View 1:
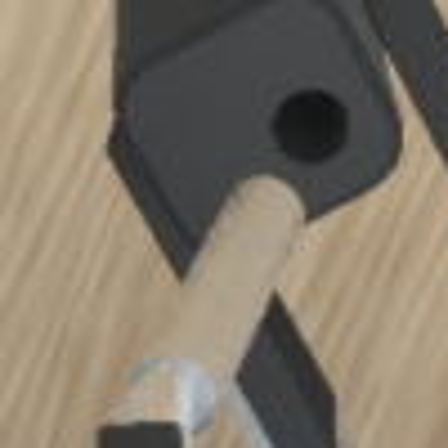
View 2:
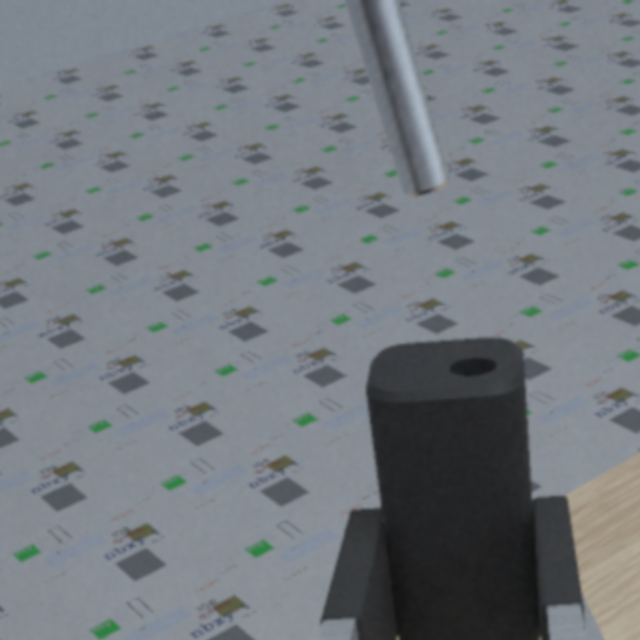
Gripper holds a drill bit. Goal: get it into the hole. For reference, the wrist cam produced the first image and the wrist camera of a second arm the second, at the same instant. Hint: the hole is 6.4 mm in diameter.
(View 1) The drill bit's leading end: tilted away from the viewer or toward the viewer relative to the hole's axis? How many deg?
0°

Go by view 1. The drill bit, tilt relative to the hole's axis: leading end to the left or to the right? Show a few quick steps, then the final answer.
Leading end at (265, 212)
30 mm back along its center line: (187, 370)
If it were straight, that would be at (283, 359)
The difference has a component of 97.7 px to the left
At about 14.96 px/mm, that's 97.7 / 14.96 = 6.5 mm
Its back end leans asin(6.5 / 30) = 13° that way, so its leading end points to the right
Answer: Right
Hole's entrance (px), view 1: (310, 126)
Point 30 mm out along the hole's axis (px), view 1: (332, 251)
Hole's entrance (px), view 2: (472, 366)
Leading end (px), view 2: (428, 190)
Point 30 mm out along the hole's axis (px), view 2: (453, 123)
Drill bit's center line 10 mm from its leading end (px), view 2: (403, 105)
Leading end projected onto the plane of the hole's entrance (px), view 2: (444, 361)
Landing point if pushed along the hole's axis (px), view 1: (255, 123)

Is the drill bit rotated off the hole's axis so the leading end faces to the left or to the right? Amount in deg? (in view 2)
Right, 12°

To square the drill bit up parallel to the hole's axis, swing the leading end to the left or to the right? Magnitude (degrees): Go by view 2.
Left, 12°
